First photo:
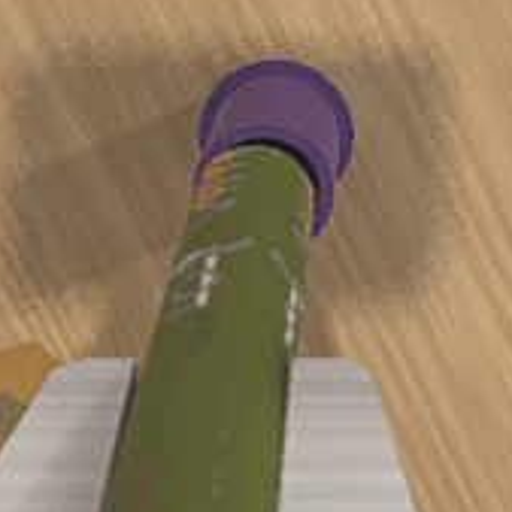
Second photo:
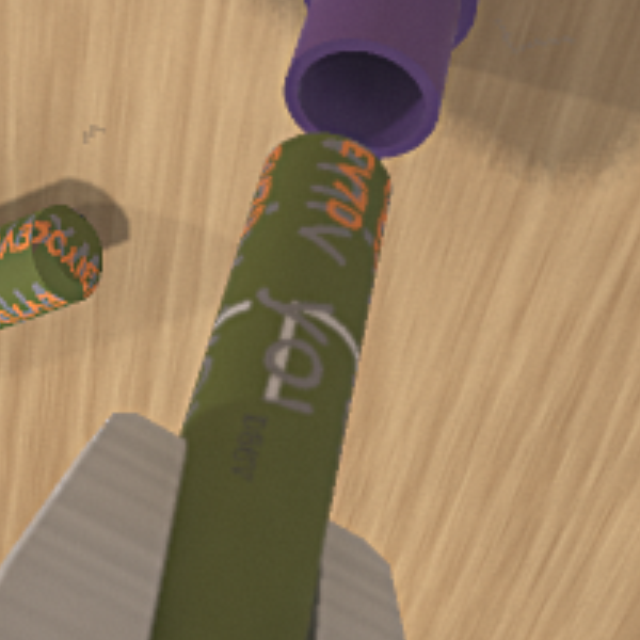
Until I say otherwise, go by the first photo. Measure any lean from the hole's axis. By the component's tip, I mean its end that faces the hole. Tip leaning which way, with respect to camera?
Toward the camera.
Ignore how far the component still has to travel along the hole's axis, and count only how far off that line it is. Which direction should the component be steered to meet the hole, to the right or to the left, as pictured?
It should be steered to the right.
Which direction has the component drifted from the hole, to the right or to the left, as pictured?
It has drifted to the left.
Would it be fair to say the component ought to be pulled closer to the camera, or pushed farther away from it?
pushed
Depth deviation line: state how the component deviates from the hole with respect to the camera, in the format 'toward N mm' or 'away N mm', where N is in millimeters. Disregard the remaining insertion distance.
toward 3.4 mm
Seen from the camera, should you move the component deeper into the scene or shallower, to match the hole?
Deeper
